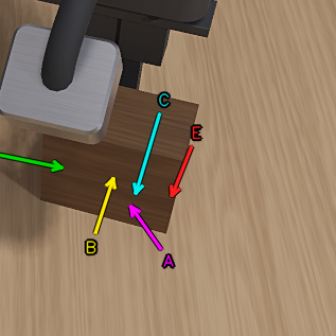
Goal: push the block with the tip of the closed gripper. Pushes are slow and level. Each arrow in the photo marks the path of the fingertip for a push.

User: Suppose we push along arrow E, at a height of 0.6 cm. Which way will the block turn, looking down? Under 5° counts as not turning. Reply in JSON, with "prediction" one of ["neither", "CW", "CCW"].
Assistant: {"prediction": "CW"}
